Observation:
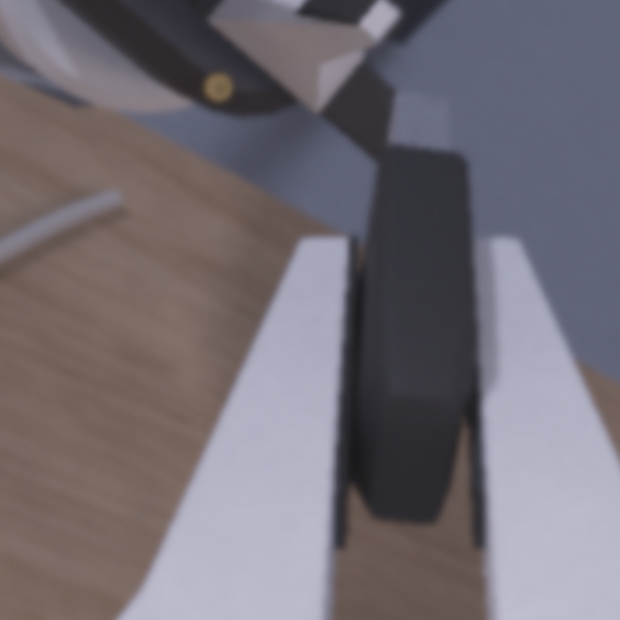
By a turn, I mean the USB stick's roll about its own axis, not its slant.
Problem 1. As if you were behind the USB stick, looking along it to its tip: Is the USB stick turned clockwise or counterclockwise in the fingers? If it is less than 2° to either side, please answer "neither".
Clockwise
